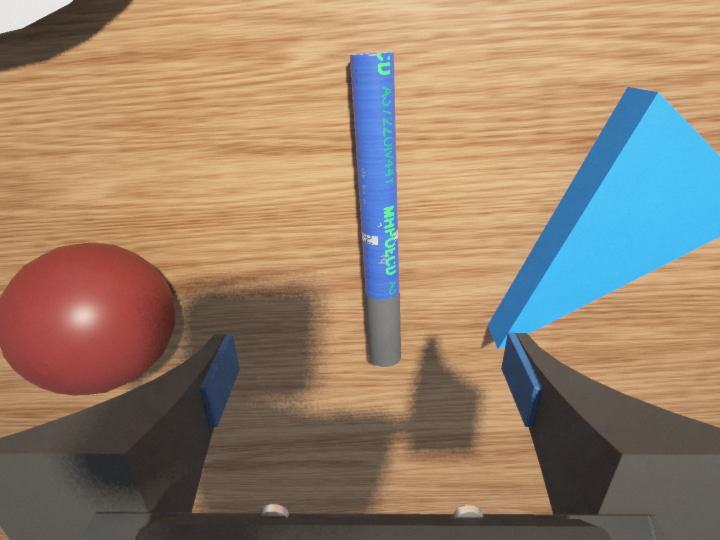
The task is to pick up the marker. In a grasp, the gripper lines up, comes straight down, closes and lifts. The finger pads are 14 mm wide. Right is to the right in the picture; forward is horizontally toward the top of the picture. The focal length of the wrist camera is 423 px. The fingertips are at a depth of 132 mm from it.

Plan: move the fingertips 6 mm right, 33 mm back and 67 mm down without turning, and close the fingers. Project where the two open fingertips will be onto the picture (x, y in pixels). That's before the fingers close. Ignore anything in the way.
[296, 316] and [466, 315]

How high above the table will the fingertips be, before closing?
9 mm

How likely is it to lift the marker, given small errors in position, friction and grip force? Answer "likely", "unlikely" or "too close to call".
too close to call

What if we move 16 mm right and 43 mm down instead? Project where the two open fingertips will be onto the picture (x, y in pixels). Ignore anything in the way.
[305, 282] and [513, 281]

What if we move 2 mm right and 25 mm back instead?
[252, 409] and [497, 408]

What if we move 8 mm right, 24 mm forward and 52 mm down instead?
[284, 217] and [496, 215]

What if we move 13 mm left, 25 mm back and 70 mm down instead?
[256, 300] and [427, 299]
